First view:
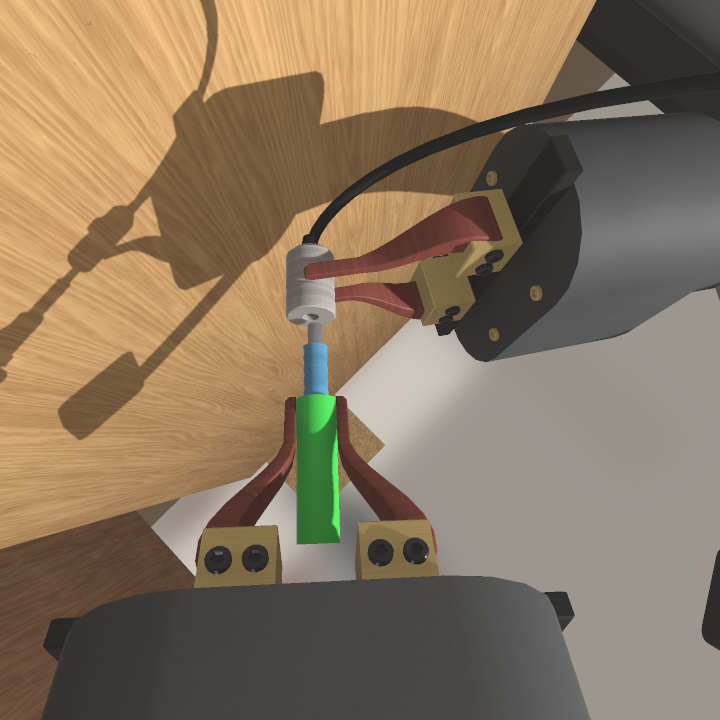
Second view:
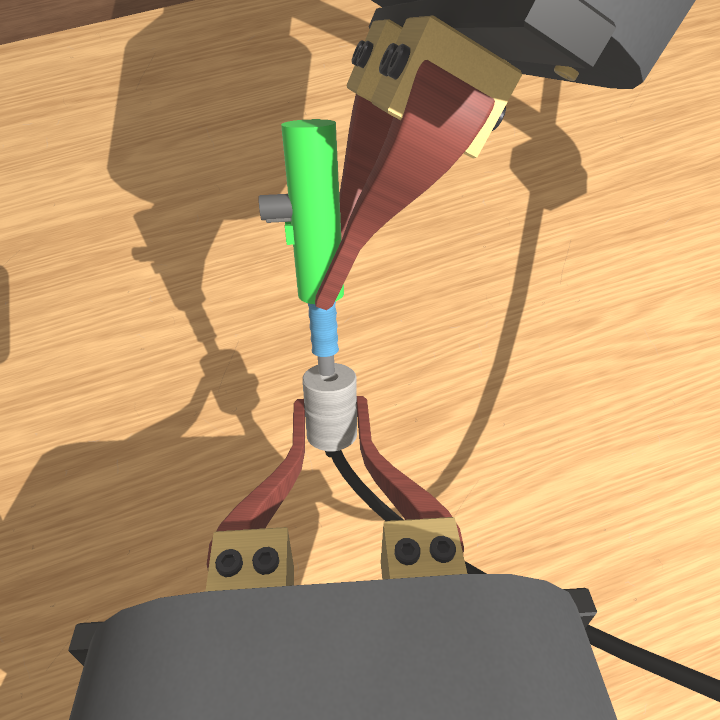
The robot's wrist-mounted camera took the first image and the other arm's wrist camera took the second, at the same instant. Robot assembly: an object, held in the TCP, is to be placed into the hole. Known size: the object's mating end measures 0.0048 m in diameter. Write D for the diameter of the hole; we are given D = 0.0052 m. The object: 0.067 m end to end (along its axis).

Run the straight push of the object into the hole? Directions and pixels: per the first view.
Not yet. Shift the object 1.3 mm left and 0.8 mm toward the camera. Then guide it straight in.
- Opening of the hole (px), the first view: (310,317)
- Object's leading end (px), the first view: (314,325)
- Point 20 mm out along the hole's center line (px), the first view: (311,375)
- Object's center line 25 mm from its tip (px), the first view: (316,399)
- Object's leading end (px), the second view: (326,371)
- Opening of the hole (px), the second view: (329,376)
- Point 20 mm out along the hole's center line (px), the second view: (326,316)
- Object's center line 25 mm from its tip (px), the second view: (321,294)
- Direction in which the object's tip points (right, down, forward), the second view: [0.03, 0.85, 0.53]
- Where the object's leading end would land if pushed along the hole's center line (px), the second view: (327,379)
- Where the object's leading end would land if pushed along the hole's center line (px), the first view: (314,318)

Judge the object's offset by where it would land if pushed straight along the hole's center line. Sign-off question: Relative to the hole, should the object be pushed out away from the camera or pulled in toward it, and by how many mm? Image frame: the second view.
Out away from the camera, 1.3 mm

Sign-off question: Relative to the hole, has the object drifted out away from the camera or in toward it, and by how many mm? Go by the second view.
In toward the camera, 1.3 mm
